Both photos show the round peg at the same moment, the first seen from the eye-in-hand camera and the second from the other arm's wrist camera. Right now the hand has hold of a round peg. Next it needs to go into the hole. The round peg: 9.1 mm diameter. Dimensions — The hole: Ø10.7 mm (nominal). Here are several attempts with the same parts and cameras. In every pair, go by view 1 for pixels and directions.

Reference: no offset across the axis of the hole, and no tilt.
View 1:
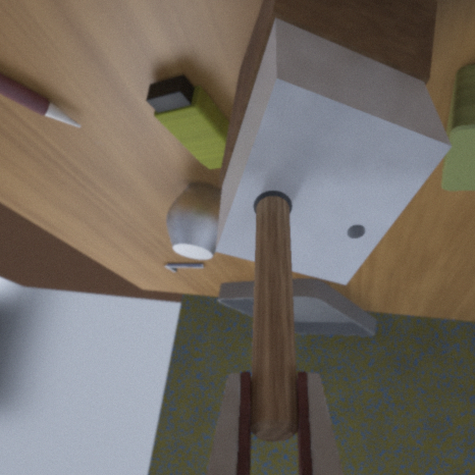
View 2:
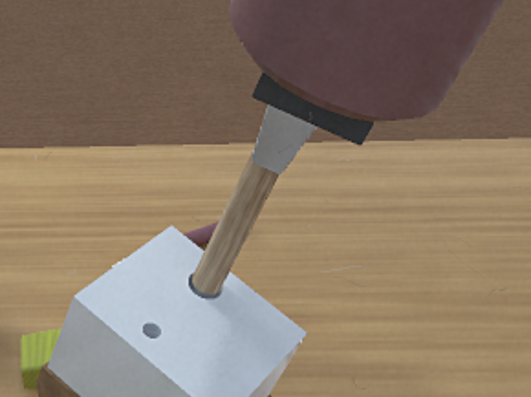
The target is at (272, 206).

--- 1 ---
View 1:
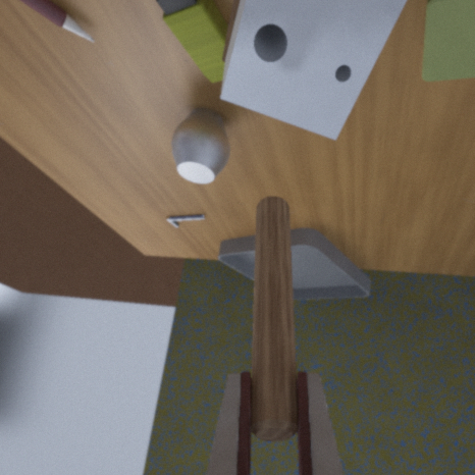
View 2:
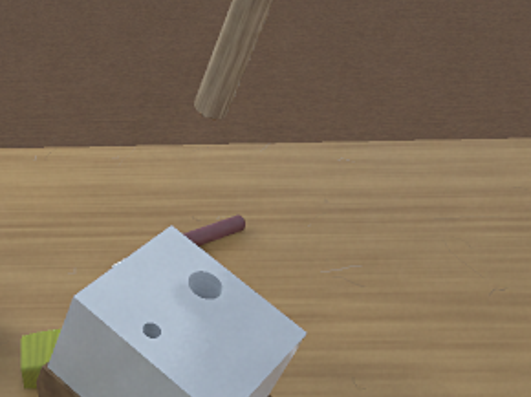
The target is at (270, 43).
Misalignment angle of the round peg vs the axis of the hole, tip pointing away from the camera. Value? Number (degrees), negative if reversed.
-1
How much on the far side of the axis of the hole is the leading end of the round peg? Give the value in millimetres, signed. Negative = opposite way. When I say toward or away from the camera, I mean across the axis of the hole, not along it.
19
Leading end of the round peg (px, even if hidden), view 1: (272, 207)
